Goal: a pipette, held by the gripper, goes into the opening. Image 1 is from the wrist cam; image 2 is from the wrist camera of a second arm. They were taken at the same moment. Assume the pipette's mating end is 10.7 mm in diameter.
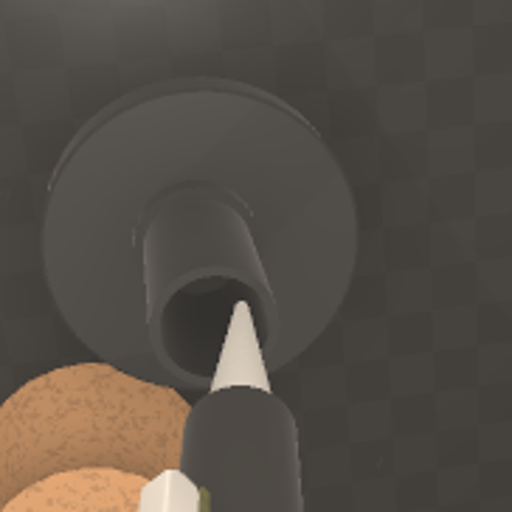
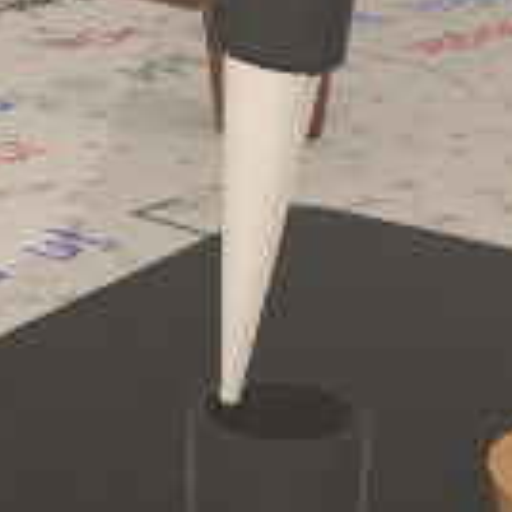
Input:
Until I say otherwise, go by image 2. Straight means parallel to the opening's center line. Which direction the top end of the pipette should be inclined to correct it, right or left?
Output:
It should be inclined to the left.

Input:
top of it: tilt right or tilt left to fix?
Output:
left

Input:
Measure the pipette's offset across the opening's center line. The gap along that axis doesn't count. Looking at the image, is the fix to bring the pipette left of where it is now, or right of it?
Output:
The fix is to bring it right.

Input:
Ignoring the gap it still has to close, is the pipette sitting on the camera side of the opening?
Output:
Yes
